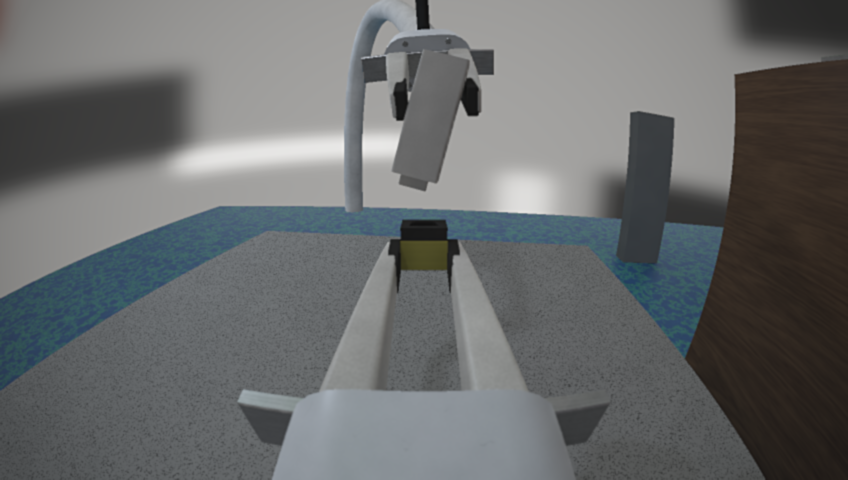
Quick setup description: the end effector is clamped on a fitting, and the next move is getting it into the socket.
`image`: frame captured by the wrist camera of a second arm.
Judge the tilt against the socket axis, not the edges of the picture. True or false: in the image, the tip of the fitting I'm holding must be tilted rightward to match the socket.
True
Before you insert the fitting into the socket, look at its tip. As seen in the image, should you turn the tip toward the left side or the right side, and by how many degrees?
The right side, 15 degrees
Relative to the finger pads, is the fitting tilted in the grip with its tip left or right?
Left
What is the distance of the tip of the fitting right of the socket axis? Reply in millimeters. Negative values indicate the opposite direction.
-5.9
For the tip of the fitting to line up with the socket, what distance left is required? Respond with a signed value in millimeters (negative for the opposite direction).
-5.9
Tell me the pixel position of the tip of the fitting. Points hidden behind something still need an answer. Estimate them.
(412, 187)
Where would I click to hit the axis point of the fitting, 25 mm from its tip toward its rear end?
(424, 141)
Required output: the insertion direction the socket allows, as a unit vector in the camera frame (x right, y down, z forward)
[0.00, 0.95, 0.30]
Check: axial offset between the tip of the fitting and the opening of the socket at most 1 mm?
No
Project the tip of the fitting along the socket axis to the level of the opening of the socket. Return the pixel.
(413, 223)
